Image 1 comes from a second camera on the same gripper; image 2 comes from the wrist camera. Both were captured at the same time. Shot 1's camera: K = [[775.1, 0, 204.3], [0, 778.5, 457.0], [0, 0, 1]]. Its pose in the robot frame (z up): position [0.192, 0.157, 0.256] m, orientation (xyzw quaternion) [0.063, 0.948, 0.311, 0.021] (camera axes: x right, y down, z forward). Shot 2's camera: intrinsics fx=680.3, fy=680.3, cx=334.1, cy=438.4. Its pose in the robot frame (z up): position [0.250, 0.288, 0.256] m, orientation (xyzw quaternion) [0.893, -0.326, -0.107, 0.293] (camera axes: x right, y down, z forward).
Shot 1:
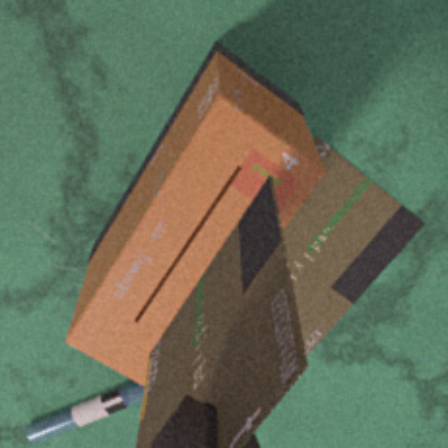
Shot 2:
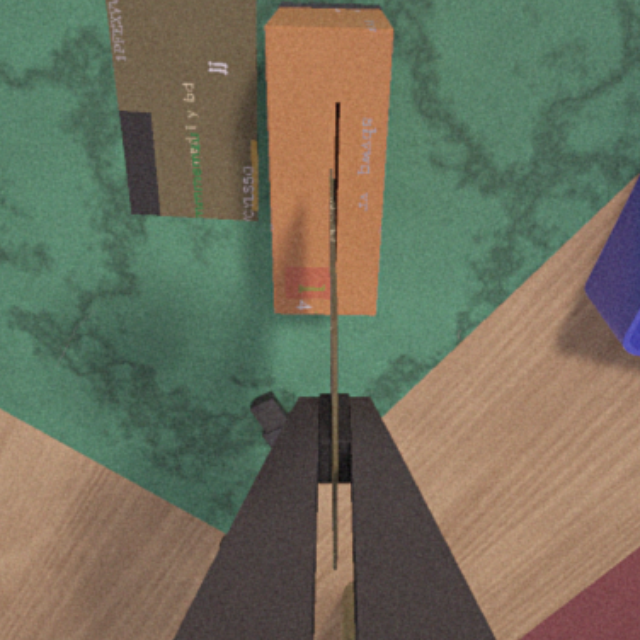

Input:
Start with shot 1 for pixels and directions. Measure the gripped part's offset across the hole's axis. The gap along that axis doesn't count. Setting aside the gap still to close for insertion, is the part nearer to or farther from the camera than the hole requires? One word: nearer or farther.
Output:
nearer
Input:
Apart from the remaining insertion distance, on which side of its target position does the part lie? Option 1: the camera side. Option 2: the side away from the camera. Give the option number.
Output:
1
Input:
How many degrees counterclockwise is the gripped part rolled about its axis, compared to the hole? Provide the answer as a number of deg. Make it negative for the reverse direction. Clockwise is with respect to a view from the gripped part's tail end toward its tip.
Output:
1
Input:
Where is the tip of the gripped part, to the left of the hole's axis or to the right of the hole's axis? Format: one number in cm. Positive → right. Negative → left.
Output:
0.58
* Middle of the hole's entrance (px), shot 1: (184, 249)
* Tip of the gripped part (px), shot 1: (206, 271)
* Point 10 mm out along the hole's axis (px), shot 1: (183, 262)
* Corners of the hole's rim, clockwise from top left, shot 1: (236, 167), (240, 170), (139, 320), (135, 318)
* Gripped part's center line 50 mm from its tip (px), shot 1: (203, 376)
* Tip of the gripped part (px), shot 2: (331, 270)
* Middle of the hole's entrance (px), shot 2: (335, 199)
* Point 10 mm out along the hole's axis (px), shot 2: (335, 210)
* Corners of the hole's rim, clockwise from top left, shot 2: (335, 105), (340, 105), (336, 280), (331, 280)
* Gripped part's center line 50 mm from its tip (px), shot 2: (333, 360)
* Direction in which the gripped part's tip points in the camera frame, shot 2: [-0.01, -0.59, 0.81]
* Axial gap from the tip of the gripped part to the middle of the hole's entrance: 3.28 cm
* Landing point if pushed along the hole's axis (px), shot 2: (331, 229)
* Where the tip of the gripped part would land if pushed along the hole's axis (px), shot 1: (206, 223)
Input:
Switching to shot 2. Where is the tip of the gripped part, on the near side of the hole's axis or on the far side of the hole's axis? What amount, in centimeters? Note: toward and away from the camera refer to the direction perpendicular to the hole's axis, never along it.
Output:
Far side, 0.93 cm
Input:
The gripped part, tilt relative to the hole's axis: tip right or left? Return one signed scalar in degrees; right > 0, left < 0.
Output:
-1
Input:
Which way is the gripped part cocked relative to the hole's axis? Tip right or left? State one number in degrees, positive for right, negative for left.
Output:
-1
